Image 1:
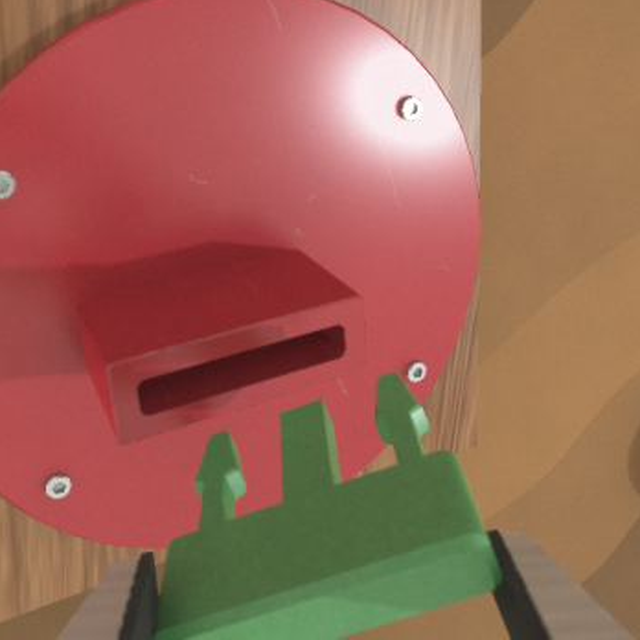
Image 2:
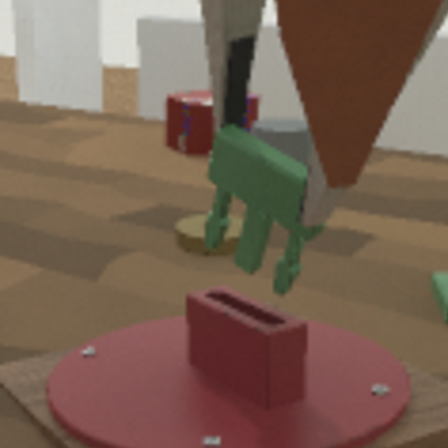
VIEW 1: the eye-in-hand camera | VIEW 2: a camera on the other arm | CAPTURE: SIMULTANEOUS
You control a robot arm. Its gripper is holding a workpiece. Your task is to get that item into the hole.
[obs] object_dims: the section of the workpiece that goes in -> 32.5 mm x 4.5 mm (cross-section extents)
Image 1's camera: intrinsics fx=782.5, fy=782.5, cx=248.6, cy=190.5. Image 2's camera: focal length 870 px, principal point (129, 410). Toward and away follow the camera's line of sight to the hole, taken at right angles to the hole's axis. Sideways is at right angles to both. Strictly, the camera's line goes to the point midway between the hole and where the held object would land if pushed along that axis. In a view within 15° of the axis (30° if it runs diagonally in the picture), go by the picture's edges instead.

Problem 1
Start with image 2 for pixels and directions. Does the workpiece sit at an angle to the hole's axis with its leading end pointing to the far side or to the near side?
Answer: Far side

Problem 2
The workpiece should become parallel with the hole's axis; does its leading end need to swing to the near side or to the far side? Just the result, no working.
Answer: Near side

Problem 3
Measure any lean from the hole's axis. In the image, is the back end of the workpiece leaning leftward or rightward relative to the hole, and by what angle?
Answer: Rightward, 12°

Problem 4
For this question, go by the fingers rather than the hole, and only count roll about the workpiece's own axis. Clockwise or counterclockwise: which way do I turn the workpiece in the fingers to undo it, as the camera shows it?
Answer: clockwise

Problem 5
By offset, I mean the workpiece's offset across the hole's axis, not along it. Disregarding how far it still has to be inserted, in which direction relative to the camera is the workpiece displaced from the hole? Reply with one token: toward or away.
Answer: away

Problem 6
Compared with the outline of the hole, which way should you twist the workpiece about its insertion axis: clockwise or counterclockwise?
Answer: Twist it clockwise.

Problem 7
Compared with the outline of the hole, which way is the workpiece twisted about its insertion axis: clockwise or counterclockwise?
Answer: It's twisted counterclockwise.
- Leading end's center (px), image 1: (306, 416)
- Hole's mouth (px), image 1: (246, 368)
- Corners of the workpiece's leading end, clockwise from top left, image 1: (207, 436), (396, 370), (407, 396), (219, 461)
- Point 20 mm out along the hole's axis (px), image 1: (305, 439)
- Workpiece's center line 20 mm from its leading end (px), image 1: (314, 510)
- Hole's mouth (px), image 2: (243, 307)
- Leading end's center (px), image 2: (246, 267)
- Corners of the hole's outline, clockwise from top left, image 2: (202, 294), (219, 290), (288, 321), (270, 326)
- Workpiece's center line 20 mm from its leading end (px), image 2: (261, 209)
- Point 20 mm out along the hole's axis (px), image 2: (243, 238)
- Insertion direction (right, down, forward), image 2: [0.06, 0.90, 0.44]
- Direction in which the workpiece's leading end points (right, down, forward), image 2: [-0.11, 0.67, 0.74]
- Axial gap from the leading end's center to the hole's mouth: 10 mm
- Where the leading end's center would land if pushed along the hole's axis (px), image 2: (246, 299)
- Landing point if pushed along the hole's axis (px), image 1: (278, 384)

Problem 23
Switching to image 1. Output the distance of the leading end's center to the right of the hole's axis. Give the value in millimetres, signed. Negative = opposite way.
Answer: +2

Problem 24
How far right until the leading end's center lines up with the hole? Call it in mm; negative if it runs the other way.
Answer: -2

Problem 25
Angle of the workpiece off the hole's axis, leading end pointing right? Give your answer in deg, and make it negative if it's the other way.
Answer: +19
